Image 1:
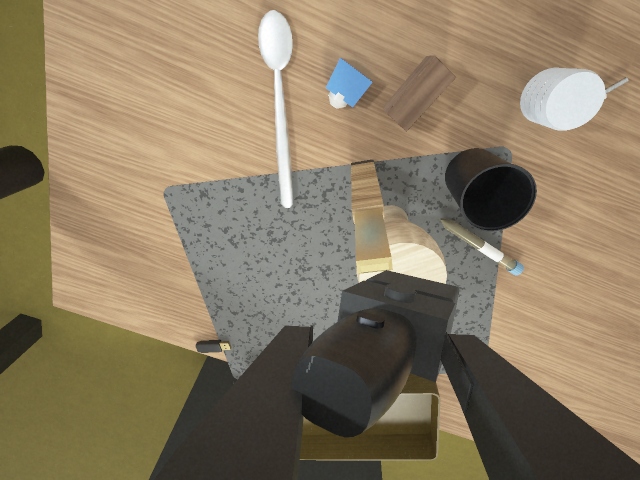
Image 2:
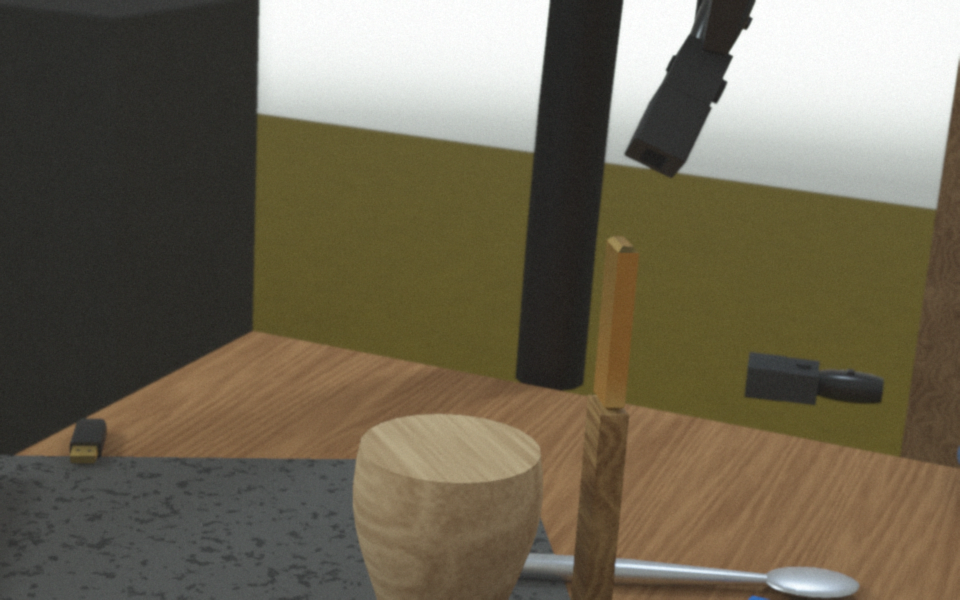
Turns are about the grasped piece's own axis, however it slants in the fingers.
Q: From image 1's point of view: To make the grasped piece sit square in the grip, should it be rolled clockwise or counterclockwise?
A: Counterclockwise
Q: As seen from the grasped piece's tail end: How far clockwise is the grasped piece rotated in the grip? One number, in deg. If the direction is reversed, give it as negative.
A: 6.1
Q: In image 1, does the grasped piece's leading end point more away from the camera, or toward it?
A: Away
